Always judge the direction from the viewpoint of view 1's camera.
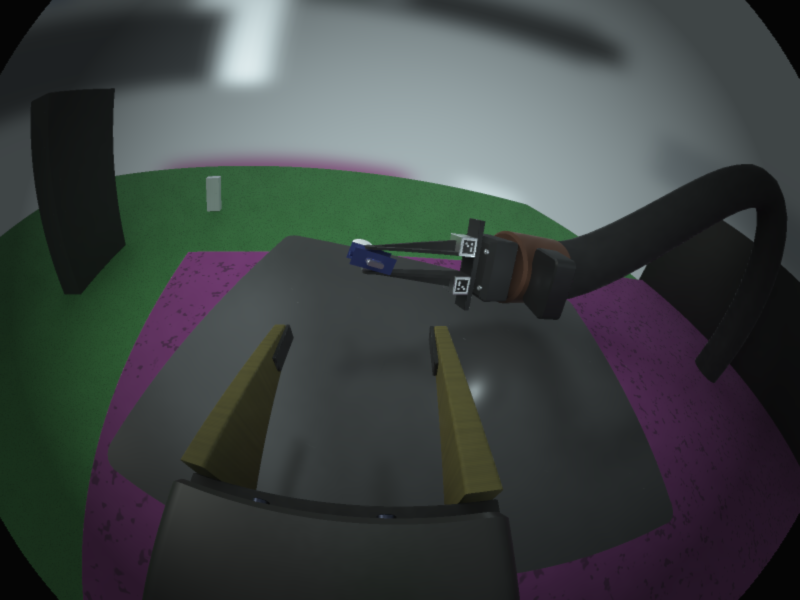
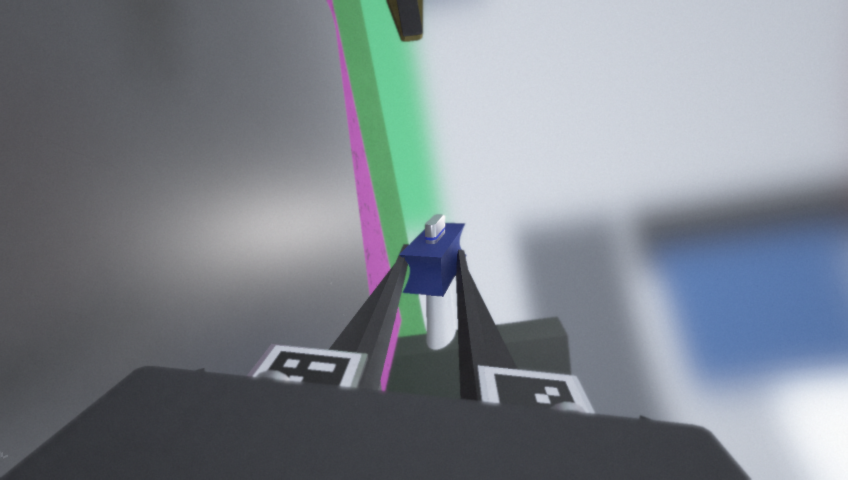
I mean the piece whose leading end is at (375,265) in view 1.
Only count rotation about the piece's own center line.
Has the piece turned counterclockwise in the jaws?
No

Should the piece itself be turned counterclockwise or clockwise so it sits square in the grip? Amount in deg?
14.6° counterclockwise
